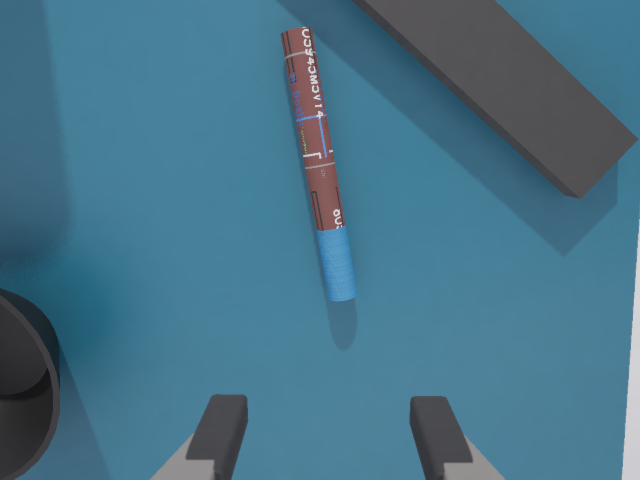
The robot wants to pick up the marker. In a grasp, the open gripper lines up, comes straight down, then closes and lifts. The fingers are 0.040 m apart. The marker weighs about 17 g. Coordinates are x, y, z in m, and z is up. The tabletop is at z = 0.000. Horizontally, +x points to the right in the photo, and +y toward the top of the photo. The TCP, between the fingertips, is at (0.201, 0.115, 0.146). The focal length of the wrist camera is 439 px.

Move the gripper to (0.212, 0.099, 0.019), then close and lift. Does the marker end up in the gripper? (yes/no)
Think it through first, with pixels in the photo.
Open fingertips: (312, 295) and (387, 296)
Their height above the table: 0.019 m
Way in: clear.
Between the pads: nothing. They close 0.003 m short of it.
Answer: no

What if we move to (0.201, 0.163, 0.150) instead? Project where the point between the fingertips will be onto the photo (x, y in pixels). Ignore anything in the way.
(329, 222)

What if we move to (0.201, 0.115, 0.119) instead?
(328, 357)
